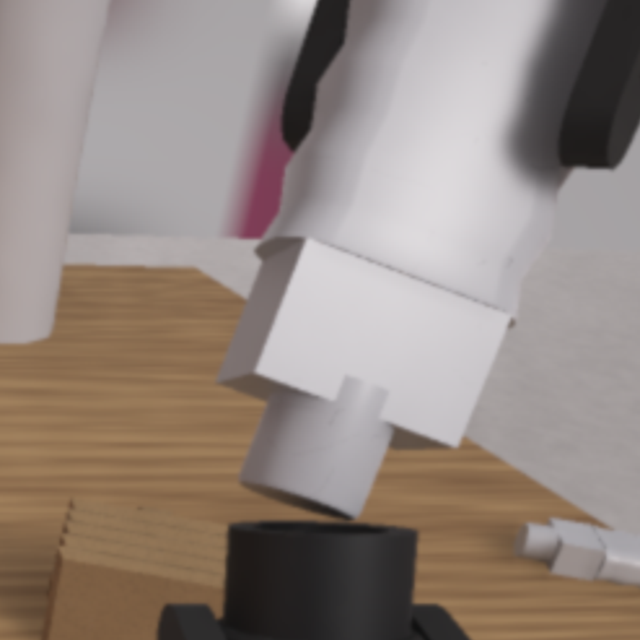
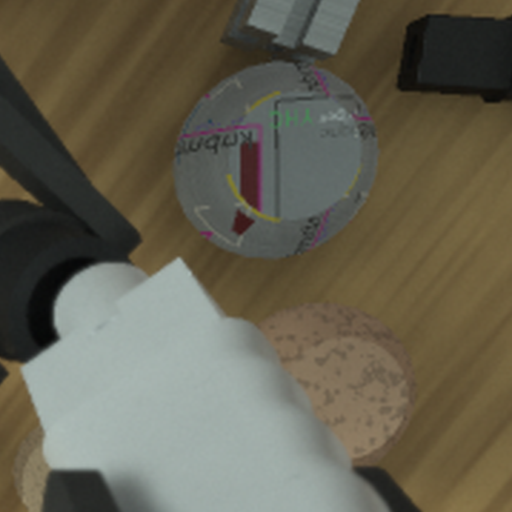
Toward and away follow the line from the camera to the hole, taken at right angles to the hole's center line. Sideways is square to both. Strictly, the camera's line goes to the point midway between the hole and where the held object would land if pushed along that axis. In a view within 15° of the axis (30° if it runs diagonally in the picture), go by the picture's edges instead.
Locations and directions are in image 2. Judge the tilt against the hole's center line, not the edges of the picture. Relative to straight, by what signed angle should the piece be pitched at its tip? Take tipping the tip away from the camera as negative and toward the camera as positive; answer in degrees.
+4°
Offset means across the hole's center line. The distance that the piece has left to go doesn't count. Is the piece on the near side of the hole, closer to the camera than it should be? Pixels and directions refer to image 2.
No
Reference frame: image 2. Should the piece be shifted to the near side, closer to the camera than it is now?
Yes
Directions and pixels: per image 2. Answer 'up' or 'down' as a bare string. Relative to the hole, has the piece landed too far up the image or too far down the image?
up
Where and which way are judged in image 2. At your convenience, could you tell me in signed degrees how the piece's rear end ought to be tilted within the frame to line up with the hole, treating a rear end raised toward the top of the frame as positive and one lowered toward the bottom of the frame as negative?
+19°
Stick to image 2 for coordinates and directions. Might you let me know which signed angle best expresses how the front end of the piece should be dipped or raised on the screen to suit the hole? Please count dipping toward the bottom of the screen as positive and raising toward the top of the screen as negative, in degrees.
+19°
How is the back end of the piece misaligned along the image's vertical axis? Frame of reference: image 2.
Tilted down
